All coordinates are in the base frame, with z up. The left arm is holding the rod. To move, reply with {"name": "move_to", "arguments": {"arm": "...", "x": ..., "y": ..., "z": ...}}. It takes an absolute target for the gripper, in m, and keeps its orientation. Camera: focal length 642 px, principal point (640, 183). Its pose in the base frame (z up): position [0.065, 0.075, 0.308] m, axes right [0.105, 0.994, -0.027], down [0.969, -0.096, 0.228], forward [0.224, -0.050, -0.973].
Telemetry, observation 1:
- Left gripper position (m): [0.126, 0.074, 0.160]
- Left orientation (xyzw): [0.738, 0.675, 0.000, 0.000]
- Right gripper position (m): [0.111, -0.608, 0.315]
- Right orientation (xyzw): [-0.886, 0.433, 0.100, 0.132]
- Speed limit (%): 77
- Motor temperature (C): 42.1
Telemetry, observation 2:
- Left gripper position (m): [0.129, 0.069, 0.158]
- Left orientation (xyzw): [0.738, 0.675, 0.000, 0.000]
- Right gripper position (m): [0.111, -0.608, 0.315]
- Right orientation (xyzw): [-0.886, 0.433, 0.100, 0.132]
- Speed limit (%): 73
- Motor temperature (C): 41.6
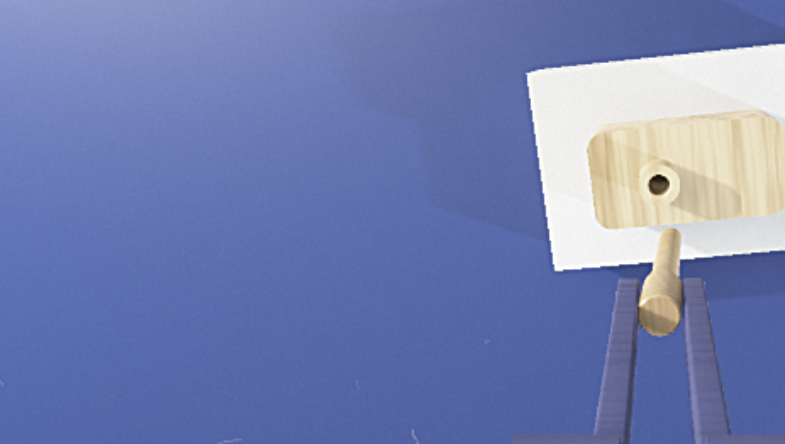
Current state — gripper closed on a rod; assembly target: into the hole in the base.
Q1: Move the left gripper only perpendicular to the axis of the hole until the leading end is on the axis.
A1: {"name": "move_to", "arguments": {"arm": "left", "x": 0.120, "y": 0.066, "z": 0.158}}
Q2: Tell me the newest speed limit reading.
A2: 73%
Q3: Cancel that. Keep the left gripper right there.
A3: {"name": "move_to", "arguments": {"arm": "left", "x": 0.129, "y": 0.069, "z": 0.158}}
